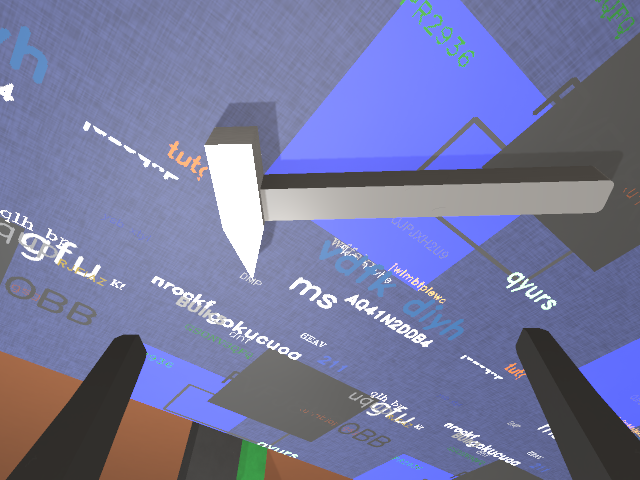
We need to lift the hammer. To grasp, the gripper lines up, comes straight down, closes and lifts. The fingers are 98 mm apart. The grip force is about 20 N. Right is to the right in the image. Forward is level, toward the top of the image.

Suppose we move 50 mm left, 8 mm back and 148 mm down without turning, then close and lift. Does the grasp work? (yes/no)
yes

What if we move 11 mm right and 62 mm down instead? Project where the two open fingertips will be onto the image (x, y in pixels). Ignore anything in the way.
[228, 213] and [482, 207]

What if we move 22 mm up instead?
[106, 425] and [560, 419]
